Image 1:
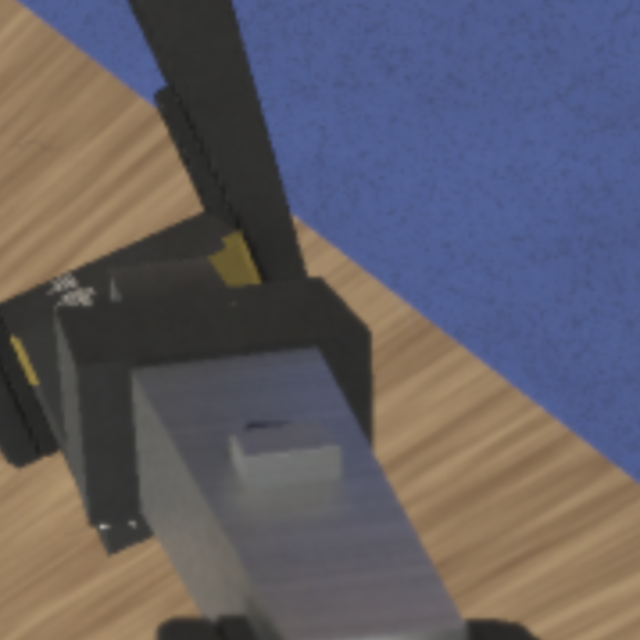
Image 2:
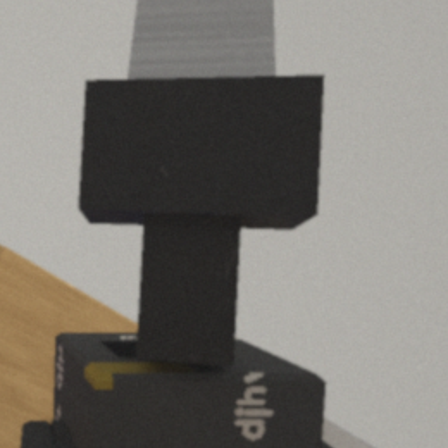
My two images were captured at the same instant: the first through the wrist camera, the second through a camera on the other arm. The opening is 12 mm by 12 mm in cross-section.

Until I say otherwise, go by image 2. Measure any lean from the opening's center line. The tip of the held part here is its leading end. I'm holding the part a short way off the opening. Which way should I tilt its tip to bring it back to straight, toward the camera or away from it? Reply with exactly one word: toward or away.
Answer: away
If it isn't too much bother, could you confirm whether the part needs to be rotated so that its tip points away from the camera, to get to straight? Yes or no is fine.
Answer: Yes
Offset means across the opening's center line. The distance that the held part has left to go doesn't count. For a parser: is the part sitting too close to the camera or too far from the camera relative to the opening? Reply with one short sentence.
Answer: It is too close to the camera.
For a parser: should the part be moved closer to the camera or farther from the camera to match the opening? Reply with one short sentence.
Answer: It should be moved farther from the camera.
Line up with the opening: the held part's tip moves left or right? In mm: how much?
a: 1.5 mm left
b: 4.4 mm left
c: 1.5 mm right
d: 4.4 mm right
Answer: b
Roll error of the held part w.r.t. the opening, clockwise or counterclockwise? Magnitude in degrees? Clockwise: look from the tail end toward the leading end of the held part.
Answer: clockwise, 17°
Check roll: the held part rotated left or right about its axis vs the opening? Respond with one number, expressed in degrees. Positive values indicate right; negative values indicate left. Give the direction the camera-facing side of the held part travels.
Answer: -17
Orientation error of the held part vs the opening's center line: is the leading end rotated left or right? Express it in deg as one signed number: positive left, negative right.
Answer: 1
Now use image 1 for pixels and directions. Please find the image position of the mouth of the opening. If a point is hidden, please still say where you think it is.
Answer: (202, 395)
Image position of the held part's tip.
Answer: (158, 308)
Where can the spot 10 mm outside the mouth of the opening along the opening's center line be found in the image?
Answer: (222, 417)
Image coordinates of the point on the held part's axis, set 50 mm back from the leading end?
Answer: (270, 507)
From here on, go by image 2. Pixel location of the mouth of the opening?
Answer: (148, 348)
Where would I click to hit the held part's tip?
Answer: (182, 359)
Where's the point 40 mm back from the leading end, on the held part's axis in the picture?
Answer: (198, 54)
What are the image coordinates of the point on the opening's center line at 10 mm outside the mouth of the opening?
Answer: (151, 280)
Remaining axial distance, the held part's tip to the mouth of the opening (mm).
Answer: 1.0 mm
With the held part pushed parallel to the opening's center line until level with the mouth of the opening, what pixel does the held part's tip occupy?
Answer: (182, 367)
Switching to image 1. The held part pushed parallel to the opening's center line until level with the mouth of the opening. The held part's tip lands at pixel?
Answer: (157, 306)
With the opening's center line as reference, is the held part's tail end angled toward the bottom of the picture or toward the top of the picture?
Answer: down
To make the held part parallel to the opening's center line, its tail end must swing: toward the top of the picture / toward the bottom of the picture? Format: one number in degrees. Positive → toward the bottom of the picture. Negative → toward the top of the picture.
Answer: -8
